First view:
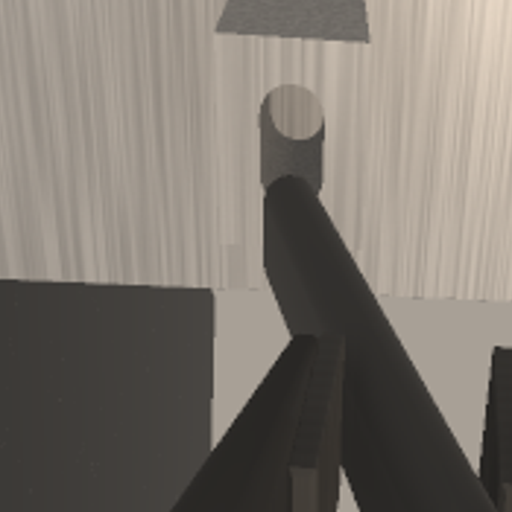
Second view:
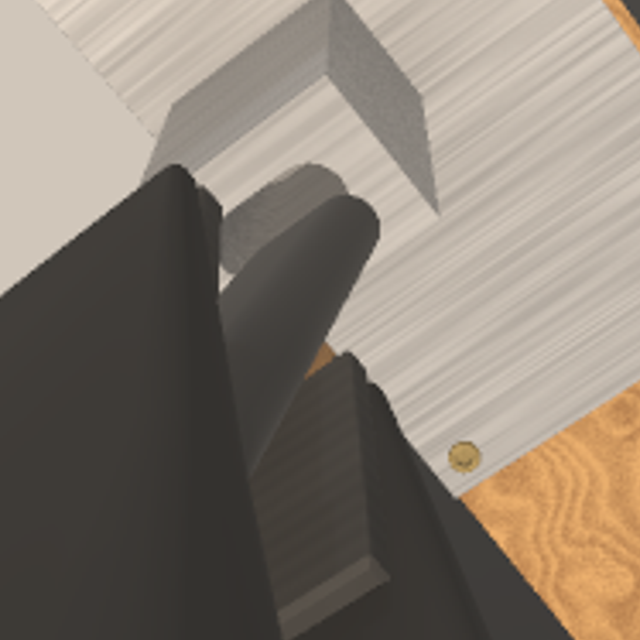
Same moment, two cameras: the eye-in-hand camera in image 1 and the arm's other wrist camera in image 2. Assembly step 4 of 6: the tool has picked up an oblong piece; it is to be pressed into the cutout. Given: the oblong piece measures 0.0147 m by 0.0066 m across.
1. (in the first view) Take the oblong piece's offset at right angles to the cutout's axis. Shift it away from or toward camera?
Toward
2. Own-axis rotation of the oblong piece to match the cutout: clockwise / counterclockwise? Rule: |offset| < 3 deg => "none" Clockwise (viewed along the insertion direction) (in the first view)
none
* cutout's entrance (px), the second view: x=280, y=222
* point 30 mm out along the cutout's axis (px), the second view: x=265, y=331
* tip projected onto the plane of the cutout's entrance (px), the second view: x=318, y=192
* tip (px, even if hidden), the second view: x=314, y=251
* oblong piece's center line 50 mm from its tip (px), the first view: x=378, y=419
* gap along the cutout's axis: 18.1 mm
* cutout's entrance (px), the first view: x=291, y=147
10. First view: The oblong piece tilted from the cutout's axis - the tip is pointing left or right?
left
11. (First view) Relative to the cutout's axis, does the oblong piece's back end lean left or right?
right
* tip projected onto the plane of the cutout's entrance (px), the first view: x=293, y=187
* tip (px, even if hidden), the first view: x=289, y=231
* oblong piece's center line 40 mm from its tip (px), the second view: x=236, y=358
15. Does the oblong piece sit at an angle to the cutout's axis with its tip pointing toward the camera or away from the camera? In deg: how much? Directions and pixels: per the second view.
away, 8.2 deg
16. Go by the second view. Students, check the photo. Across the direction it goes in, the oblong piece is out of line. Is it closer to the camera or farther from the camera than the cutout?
Closer
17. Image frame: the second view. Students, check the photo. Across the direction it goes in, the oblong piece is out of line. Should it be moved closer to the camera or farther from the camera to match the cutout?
Farther
